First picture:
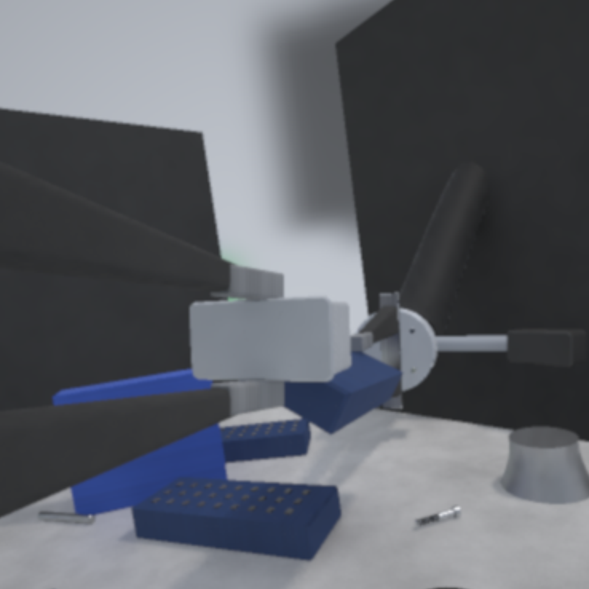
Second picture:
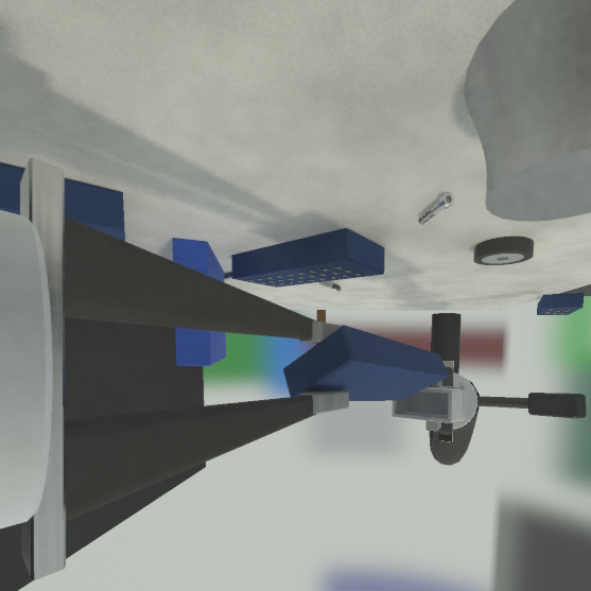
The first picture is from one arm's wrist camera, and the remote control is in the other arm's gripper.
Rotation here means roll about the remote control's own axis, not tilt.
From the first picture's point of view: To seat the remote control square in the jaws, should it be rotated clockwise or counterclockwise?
counterclockwise
